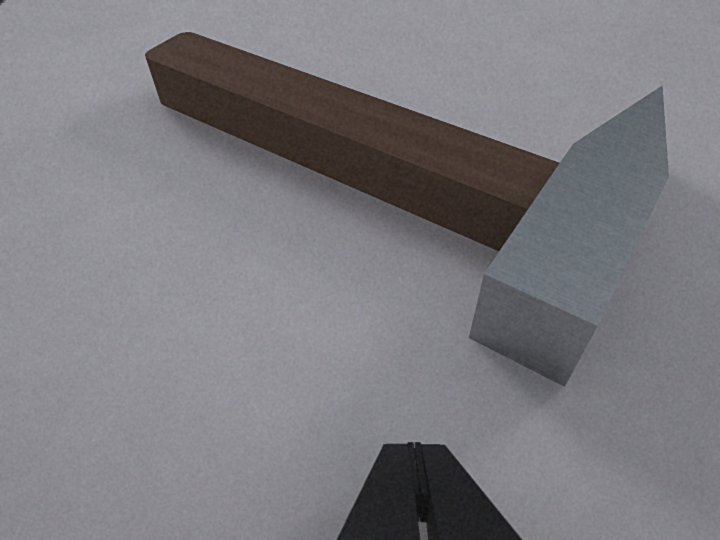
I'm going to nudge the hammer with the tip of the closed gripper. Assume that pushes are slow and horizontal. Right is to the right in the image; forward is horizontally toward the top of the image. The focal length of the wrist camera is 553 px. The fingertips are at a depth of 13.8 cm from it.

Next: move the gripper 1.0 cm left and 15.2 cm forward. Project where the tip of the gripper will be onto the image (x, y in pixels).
[366, 106]

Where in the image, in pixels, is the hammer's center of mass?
[556, 218]

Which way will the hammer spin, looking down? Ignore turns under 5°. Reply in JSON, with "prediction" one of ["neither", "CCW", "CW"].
{"prediction": "CW"}
